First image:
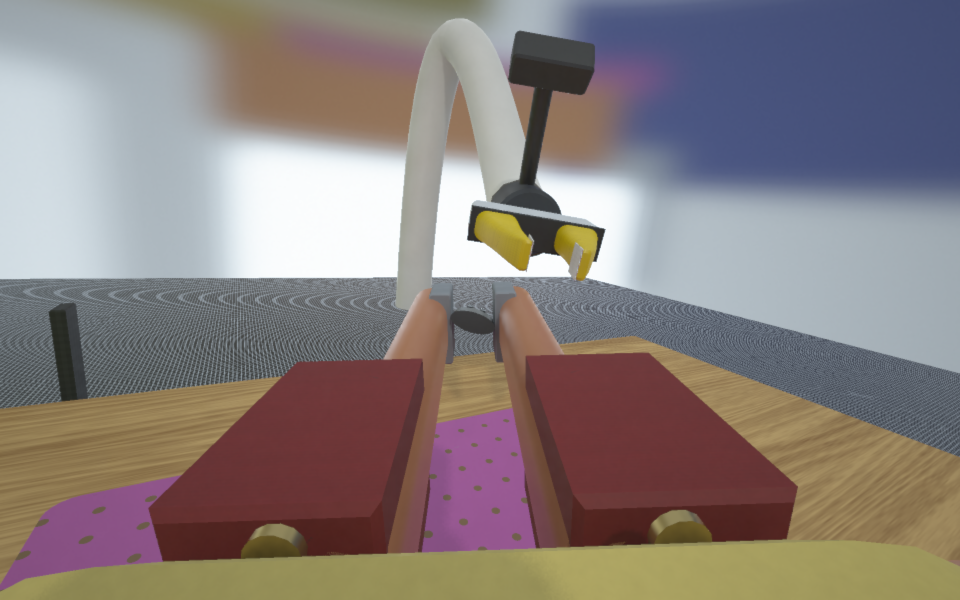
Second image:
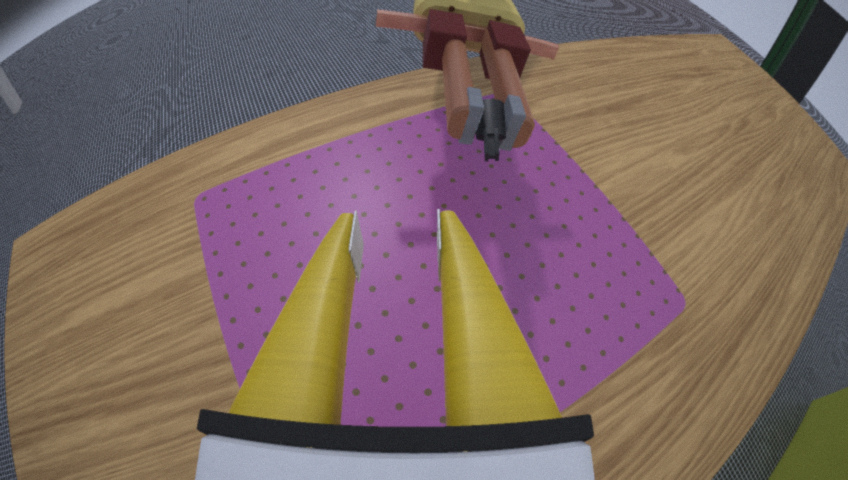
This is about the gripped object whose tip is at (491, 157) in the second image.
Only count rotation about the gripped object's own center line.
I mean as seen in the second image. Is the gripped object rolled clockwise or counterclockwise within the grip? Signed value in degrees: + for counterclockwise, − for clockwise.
18
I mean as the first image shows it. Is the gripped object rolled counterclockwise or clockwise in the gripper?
clockwise
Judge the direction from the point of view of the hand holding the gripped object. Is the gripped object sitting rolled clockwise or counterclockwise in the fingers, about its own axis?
clockwise
